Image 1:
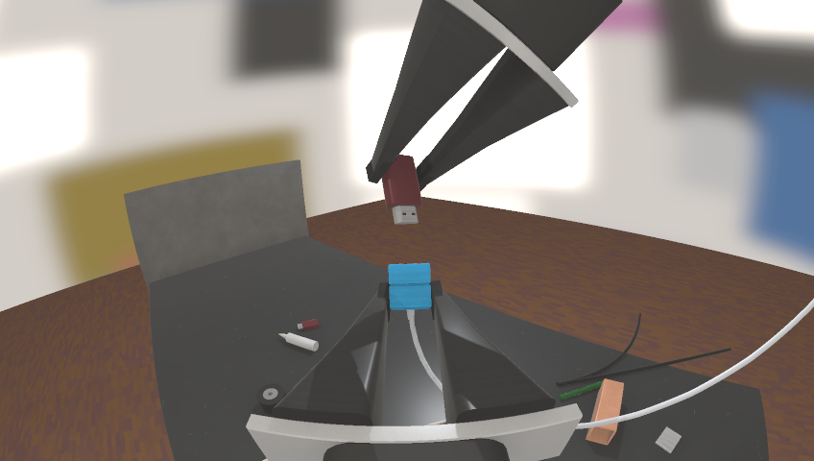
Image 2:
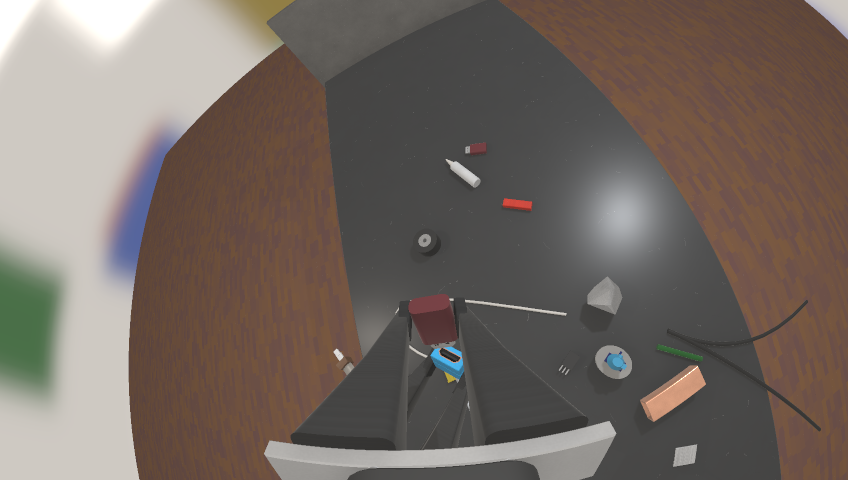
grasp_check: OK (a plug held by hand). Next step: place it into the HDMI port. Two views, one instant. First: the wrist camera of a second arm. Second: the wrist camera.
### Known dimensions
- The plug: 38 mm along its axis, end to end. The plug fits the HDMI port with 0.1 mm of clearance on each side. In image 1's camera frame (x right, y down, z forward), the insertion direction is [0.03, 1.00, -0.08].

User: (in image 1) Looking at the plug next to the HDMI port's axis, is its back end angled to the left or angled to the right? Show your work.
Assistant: Tip at x=407, y=223
30 mm back along its center line: x=398, y=171
If it were straight, that would be at x=405, y=168
The difference has a component of 7.4 px to the left
At about 1.81 px/mm, that's 7.4 / 1.81 = 4.1 mm
Its back end leans asin(4.1 / 30) = 8° that way, so its tip points to the right
So: Left
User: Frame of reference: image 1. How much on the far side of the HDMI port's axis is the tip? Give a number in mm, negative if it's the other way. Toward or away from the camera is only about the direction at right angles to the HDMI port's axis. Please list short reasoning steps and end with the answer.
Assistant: Image 1: tip at x=407, y=223, HDMI port at x=409, y=263
Image 2: tip at x=443, y=344, HDMI port at x=449, y=355
Let g be the gap along the axis, d the offset away from image 1's camera, and s the offset to the right in image 1
s ≈ 0.0 mm
In image 1 it looks 21.6 mm out along the axis: 1.0 g + 0.02 d = 21.6
In image 2 it looks -1.3 mm across the axis (right is positive): 0.76 d + 0.65 s = -1.3
Solving: g = 21.6 mm, d = -1.7 mm
So: -1.7
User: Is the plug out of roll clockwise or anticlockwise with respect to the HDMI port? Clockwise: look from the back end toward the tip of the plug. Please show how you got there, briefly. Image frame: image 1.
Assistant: Across its tip, its midline runs from x=397, y=223 to x=417, y=222
Matched to the HDMI port, that would run from x=394, y=225 to x=420, y=220
So it's rolled about 38° anticlockwise
So: Anticlockwise
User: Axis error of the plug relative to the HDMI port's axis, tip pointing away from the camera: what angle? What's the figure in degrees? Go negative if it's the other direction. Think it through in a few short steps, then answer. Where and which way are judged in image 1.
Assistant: Tip at x=407, y=223
30 mm back along its center line: x=398, y=171
If it were straight, that would be at x=405, y=168
The difference has a component of 1.6 px further from the camera
At about 0.5 px/mm, that's 1.6 / 0.5 = 3.2 mm
Its back end leans asin(3.2 / 30) = 6° that way, so its tip points nearer to the camera
So: -6
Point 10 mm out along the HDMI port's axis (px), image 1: x=408, y=245
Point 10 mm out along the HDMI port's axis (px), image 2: x=447, y=349
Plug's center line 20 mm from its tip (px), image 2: x=436, y=325
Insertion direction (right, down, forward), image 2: [0.18, 0.66, 0.73]
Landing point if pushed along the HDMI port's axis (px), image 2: x=447, y=357
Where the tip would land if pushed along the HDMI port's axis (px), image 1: x=409, y=263
